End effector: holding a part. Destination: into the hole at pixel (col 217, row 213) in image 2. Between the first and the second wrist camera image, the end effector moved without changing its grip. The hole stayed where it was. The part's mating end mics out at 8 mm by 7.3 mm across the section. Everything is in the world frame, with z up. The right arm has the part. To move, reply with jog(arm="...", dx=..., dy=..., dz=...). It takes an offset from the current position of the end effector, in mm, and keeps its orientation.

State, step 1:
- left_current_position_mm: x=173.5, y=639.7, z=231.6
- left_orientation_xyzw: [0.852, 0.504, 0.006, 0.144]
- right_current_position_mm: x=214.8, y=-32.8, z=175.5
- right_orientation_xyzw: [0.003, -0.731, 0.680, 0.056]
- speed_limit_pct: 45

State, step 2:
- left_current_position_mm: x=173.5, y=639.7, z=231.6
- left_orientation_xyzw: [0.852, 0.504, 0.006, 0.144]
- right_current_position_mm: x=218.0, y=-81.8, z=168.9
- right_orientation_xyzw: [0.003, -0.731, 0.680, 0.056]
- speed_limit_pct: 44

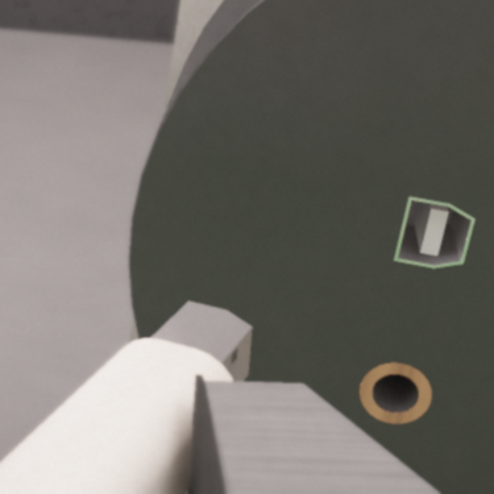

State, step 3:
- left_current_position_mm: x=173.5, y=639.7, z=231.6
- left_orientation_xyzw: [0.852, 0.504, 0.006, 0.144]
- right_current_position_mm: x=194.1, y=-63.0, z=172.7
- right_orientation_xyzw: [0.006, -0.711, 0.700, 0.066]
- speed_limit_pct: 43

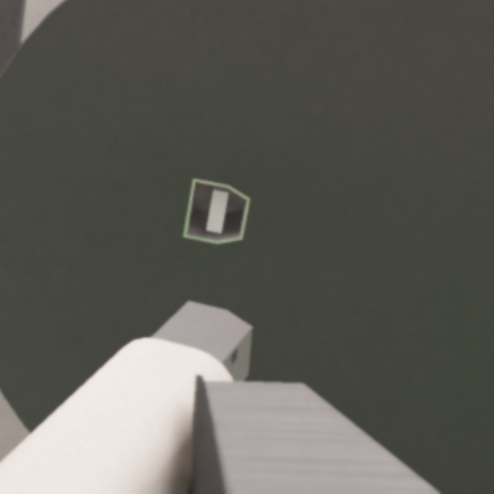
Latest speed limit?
43%
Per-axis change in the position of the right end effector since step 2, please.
x=-23.9, y=18.8, z=3.8
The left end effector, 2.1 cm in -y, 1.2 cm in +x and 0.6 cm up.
jog(arm="left", dx=12.0, dy=-21.0, dz=6.0)
